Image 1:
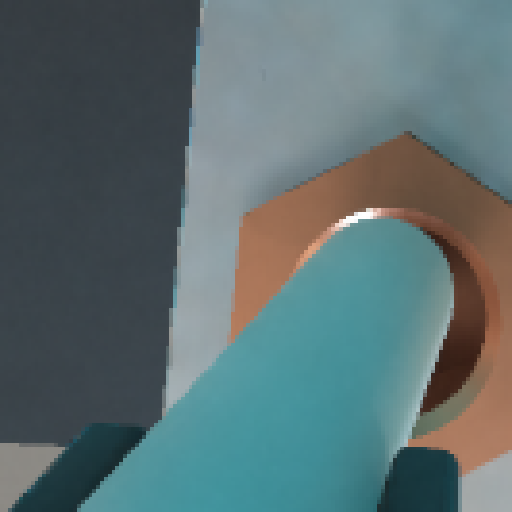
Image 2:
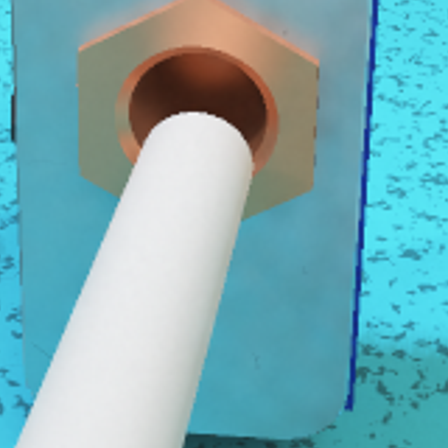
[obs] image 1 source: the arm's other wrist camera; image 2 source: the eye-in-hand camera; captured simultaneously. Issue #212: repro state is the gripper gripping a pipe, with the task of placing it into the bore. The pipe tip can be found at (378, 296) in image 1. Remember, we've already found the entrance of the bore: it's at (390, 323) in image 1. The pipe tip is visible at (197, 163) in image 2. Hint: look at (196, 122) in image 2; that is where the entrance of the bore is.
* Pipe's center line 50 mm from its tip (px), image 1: (317, 398)
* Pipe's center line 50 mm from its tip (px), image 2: (123, 379)
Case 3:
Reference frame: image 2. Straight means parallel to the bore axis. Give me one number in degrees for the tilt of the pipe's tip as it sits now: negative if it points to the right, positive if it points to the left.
-2°
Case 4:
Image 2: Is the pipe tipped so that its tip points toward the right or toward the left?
Its tip points toward the right.
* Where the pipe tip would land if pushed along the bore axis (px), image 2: (201, 144)
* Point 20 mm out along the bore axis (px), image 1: (363, 357)
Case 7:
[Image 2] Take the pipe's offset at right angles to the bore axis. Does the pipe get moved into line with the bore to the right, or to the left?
left
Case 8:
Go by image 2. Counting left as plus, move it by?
1.6 mm
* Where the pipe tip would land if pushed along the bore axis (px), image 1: (385, 287)
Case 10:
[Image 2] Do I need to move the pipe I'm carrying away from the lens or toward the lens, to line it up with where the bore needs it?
I need to move it toward the lens.
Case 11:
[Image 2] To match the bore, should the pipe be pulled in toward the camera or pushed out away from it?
Pulled in
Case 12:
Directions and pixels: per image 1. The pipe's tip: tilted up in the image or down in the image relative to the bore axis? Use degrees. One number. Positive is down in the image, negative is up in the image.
0
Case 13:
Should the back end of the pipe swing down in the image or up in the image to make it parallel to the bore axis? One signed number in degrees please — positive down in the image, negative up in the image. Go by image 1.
0
